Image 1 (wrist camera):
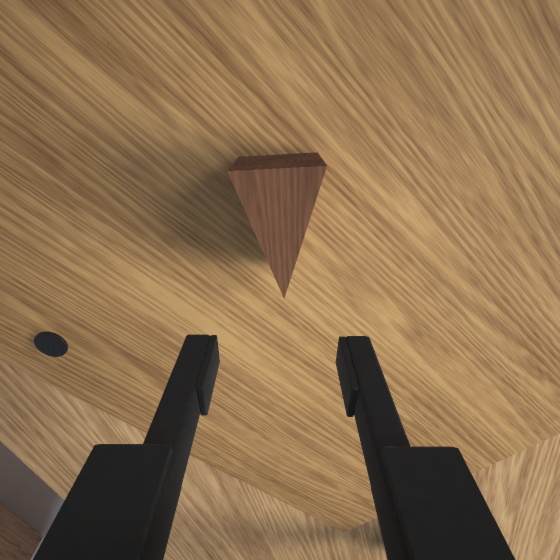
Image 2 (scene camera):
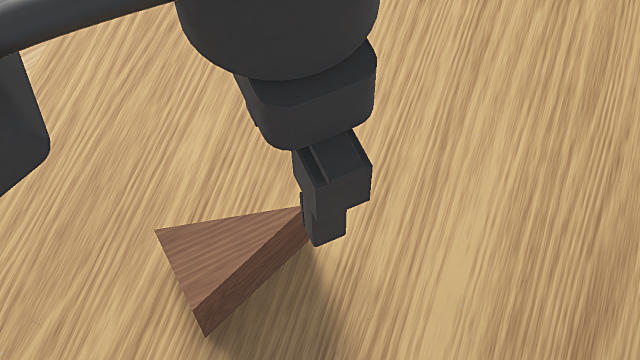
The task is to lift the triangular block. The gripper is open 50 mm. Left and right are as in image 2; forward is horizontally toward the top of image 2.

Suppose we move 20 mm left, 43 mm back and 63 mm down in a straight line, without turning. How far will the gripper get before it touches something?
About 61 mm
